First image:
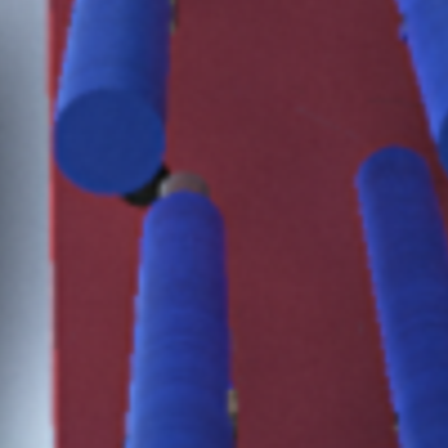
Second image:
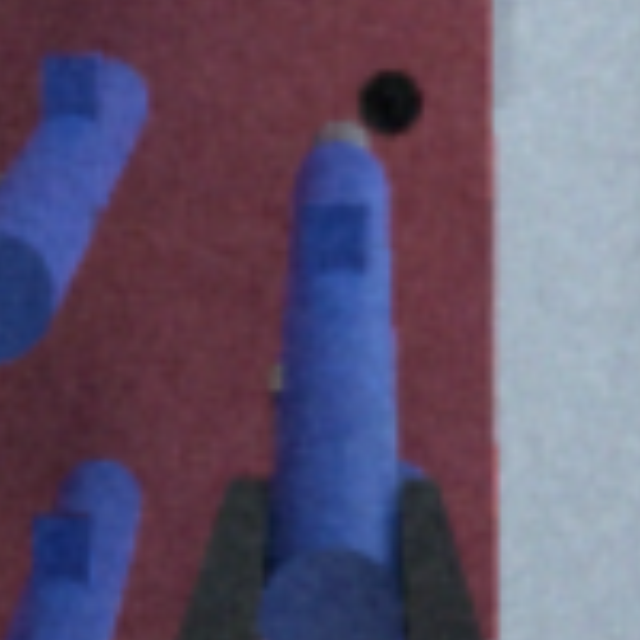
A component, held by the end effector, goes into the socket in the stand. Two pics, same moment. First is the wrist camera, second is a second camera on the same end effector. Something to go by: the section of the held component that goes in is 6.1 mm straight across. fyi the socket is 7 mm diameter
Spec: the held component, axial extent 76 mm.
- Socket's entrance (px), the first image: [141, 180]
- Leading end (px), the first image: [184, 197]
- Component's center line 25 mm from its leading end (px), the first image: [183, 293]
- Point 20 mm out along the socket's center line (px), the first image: [135, 276]
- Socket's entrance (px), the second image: [389, 103]
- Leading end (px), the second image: [340, 149]
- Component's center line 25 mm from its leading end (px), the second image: [338, 257]
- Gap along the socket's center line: 8.7 mm
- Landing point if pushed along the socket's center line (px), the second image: [340, 130]
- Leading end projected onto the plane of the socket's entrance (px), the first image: [185, 159]
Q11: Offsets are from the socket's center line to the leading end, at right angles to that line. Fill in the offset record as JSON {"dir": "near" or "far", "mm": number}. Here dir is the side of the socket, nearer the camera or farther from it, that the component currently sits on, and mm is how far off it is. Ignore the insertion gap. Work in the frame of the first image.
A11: {"dir": "near", "mm": 3.0}
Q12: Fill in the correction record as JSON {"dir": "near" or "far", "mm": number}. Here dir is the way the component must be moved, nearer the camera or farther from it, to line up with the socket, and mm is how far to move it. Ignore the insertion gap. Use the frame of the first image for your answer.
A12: {"dir": "far", "mm": 3.0}
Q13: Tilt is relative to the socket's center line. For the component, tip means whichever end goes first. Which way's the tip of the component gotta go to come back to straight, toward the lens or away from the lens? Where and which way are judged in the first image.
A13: Toward
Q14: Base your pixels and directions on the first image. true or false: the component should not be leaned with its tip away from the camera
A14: true
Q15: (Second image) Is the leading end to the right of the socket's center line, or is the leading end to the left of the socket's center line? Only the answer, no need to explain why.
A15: Left
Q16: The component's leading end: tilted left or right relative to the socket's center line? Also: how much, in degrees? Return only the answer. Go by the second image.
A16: 0°
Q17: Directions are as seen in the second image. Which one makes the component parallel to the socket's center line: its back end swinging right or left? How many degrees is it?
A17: 0°
